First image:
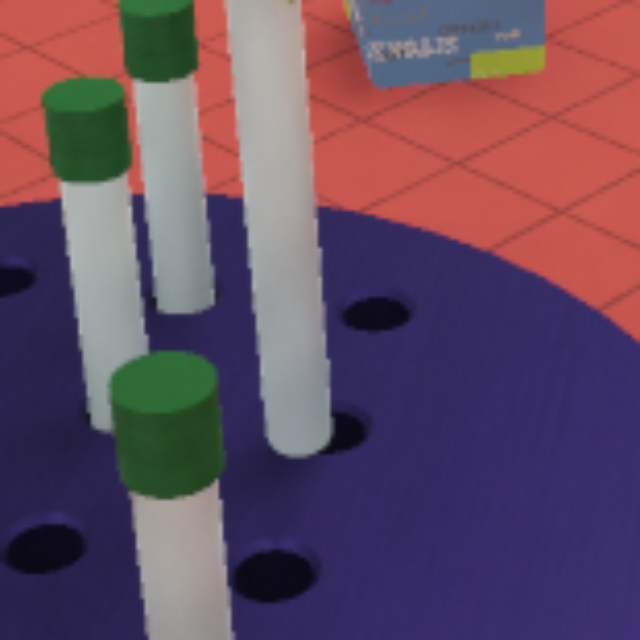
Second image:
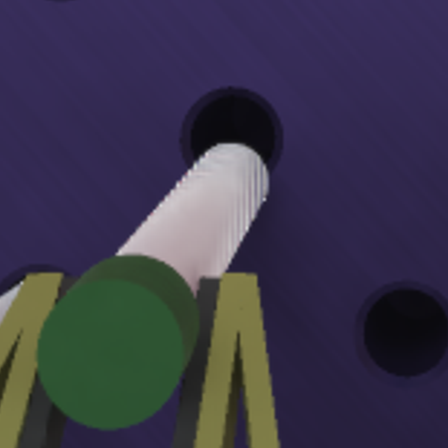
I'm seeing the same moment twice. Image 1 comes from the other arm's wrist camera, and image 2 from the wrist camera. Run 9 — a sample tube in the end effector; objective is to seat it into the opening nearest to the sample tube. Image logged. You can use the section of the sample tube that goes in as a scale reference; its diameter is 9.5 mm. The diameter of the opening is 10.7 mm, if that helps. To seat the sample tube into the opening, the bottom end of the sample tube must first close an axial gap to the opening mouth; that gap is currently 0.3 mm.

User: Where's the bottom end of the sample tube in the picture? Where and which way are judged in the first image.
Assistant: (300, 437)
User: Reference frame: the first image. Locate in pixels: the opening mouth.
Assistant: (329, 426)
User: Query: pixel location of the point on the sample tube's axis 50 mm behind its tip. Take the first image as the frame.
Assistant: (274, 140)
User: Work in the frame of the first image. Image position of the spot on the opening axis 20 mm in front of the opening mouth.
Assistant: (322, 311)
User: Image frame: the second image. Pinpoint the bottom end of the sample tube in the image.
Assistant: (230, 180)
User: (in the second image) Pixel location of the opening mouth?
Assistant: (231, 139)
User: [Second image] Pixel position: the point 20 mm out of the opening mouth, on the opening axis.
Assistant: (208, 154)
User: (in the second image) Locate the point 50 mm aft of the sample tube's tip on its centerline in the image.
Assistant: (180, 252)
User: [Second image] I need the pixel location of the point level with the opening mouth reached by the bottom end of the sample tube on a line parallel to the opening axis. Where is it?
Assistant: (231, 180)
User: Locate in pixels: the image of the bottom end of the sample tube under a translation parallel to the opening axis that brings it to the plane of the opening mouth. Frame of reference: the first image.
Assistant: (300, 439)
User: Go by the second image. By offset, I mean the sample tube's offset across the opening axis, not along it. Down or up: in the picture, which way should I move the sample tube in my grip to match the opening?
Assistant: up
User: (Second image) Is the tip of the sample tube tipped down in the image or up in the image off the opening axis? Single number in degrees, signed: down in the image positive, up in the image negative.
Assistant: -2
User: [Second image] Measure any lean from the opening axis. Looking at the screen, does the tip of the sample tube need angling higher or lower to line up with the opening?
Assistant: Lower
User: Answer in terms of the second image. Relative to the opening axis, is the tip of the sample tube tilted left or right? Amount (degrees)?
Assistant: left, 2 degrees
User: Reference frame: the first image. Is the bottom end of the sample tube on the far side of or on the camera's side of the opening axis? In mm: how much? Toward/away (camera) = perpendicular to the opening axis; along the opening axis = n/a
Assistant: camera's side, 2.6 mm
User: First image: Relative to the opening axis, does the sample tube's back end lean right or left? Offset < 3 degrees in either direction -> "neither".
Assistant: neither
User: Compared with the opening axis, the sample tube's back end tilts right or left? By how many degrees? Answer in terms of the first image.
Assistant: left, 1 degree
